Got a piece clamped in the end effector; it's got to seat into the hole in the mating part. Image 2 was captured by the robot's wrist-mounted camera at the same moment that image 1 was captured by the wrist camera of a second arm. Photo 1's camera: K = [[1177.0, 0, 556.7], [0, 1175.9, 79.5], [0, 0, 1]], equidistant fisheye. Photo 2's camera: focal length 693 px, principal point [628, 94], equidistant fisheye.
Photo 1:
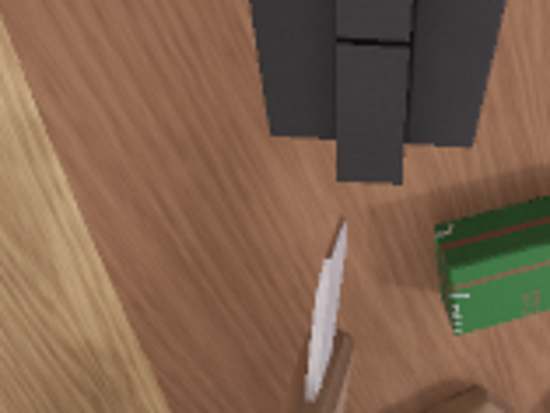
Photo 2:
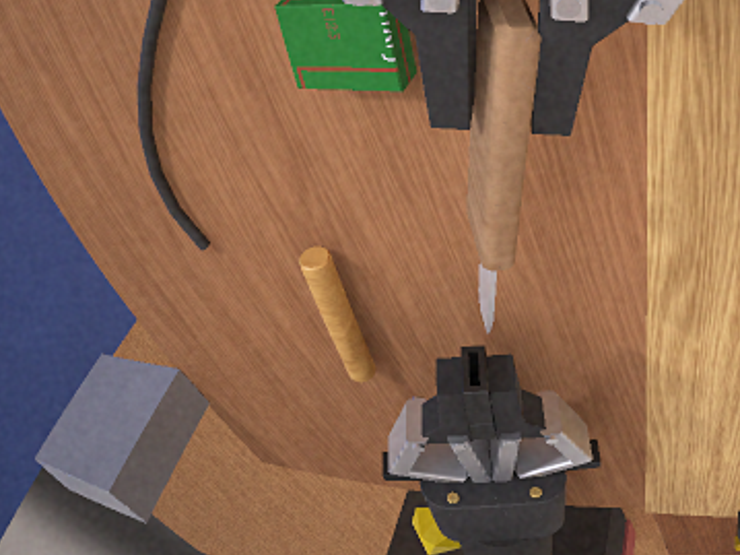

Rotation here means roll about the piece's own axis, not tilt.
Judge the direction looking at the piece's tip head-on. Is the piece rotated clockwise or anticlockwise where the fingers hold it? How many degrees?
16° clockwise
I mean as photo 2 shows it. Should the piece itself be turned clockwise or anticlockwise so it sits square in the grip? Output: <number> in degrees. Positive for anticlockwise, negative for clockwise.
-16
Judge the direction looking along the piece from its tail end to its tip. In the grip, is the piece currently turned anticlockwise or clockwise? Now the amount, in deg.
16° anticlockwise
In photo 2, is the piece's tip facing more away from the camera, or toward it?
Away
